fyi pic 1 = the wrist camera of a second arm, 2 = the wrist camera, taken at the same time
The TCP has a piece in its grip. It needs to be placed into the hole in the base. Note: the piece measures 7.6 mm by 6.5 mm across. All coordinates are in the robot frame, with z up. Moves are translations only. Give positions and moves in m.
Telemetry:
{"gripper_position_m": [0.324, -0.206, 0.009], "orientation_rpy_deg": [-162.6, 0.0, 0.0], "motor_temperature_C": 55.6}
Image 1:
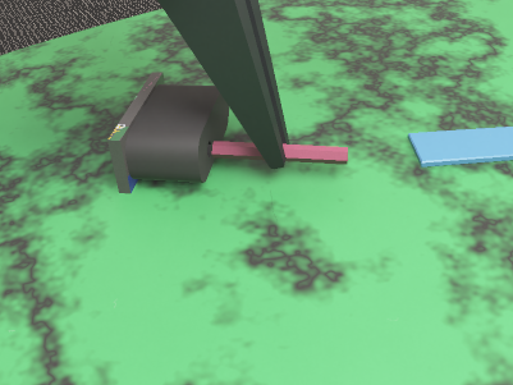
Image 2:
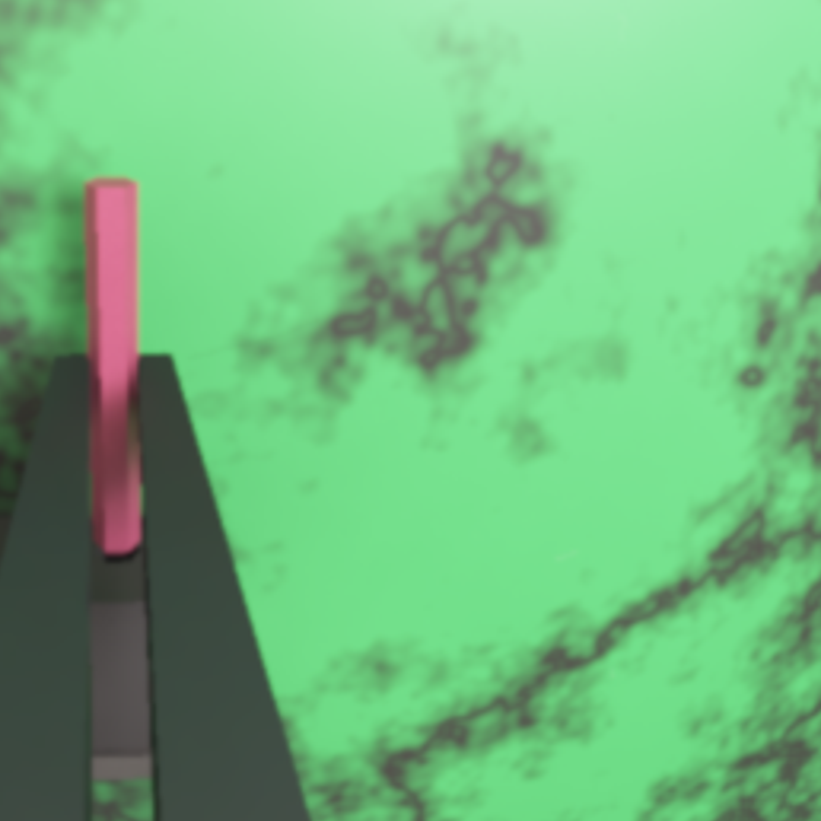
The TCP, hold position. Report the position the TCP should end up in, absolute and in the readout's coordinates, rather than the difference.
[0.324, -0.206, 0.009]
